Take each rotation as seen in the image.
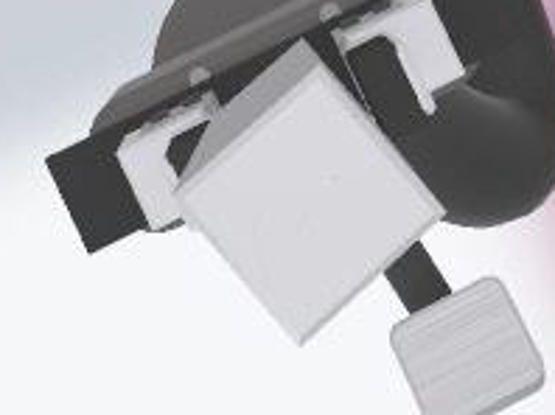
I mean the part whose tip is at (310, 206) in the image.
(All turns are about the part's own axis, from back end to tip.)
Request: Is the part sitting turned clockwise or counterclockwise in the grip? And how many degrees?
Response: 15° counterclockwise
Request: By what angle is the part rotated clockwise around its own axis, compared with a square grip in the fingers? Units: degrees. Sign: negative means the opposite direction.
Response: -15
